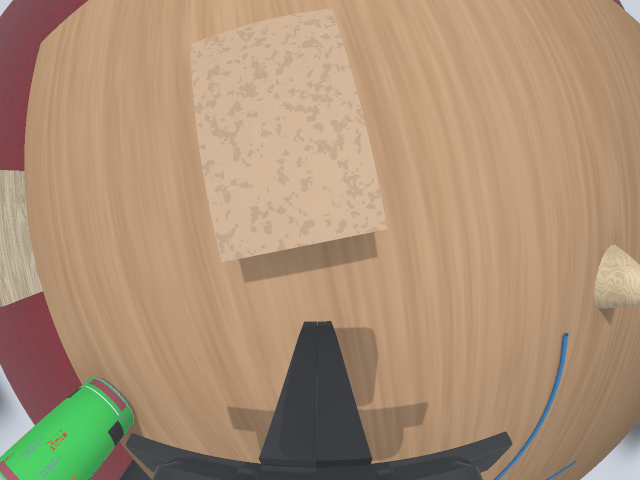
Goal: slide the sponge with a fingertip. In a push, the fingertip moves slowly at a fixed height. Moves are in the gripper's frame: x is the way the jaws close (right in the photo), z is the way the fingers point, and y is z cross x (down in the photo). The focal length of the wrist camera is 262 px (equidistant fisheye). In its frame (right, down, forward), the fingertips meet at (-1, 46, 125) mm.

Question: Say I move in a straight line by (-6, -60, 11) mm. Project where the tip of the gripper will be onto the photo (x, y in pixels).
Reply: (301, 208)

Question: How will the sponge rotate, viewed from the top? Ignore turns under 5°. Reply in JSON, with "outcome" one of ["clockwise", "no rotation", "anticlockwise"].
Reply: {"outcome": "no rotation"}

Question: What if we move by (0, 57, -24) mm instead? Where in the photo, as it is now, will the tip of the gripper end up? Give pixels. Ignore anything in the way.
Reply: (320, 431)

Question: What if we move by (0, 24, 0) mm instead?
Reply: (319, 364)

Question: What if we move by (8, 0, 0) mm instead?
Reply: (335, 331)

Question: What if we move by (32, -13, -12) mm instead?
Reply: (388, 322)
